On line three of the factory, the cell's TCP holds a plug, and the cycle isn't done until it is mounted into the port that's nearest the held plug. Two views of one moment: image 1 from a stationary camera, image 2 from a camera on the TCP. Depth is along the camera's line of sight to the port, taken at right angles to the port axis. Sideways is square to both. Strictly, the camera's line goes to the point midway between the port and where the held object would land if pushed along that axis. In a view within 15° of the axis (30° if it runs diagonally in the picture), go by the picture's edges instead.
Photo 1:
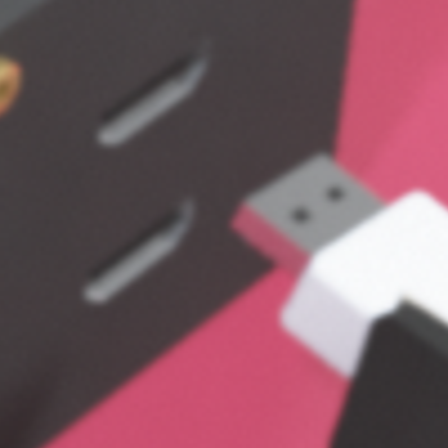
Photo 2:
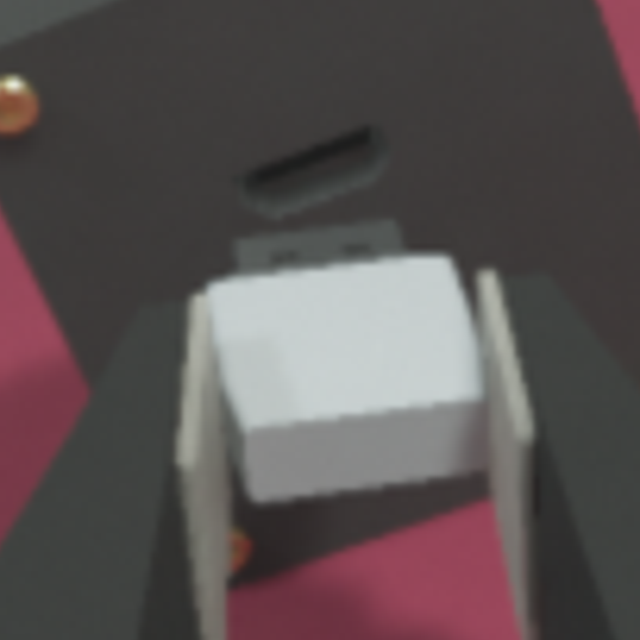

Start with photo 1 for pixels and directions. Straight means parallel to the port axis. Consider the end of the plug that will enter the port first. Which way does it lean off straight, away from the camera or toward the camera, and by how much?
Toward the camera, 10°

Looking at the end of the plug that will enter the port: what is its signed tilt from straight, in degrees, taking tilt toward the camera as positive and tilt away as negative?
10°

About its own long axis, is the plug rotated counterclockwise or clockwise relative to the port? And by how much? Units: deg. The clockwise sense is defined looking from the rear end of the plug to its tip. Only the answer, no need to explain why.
18° clockwise

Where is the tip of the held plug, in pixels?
(271, 194)

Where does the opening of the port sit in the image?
(155, 96)

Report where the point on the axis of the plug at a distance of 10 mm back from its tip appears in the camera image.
(357, 262)

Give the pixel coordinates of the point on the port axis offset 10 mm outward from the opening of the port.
(236, 151)

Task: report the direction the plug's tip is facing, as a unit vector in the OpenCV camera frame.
[-0.73, -0.56, 0.40]

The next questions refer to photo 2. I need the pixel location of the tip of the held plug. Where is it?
(315, 250)

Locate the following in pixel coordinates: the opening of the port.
(315, 174)

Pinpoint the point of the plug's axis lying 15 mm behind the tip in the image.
(340, 344)

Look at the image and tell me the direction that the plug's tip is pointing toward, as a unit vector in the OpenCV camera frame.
[-0.16, -0.51, 0.85]

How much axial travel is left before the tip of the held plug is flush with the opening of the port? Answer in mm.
15.1 mm

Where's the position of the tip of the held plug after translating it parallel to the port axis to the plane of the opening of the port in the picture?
(312, 188)

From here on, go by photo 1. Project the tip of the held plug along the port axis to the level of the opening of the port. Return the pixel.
(148, 109)

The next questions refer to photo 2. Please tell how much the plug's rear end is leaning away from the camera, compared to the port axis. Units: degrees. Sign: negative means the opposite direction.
+9

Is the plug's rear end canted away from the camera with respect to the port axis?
Yes
